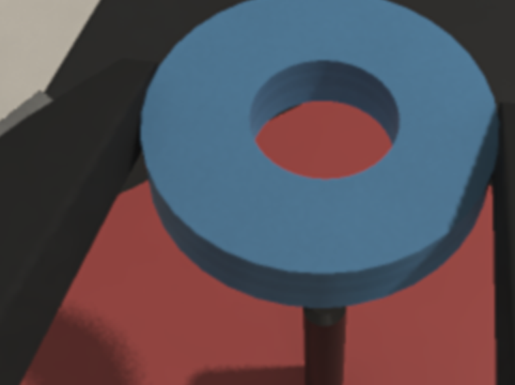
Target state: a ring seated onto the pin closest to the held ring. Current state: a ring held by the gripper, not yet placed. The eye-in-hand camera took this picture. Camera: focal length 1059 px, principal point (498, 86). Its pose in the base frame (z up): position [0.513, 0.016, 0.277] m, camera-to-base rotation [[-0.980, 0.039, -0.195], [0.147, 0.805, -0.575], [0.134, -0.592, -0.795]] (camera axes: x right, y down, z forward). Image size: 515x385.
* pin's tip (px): (324, 301)
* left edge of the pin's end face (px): (310, 302)
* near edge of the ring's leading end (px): (322, 309)
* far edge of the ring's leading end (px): (324, 31)
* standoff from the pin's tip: 53.8 mm
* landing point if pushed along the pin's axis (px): (322, 324)
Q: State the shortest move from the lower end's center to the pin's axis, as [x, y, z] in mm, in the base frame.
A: [-0.6, -4.1, 0.0]
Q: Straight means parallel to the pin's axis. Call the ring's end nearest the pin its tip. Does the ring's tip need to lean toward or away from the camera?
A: It needs to lean away from the camera.
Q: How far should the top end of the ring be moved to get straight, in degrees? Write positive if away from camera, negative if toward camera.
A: -2°
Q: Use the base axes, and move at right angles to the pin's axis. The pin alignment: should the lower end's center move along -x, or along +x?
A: -x
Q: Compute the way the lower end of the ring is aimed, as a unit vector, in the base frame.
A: [0.03, 0.04, -1.00]
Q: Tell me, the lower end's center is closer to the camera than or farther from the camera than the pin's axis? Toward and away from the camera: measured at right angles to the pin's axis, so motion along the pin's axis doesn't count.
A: closer
